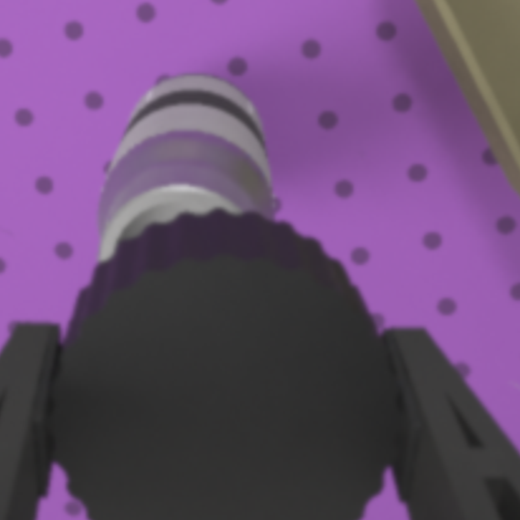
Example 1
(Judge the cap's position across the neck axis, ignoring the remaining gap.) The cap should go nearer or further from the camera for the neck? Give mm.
Further, 15 mm.
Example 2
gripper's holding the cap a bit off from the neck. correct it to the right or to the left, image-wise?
to the left
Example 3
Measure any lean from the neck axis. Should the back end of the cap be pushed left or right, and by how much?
Left, 3°
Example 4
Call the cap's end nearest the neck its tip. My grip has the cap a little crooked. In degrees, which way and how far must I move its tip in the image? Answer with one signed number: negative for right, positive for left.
-3°
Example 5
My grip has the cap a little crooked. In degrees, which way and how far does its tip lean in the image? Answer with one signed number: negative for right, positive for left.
3°
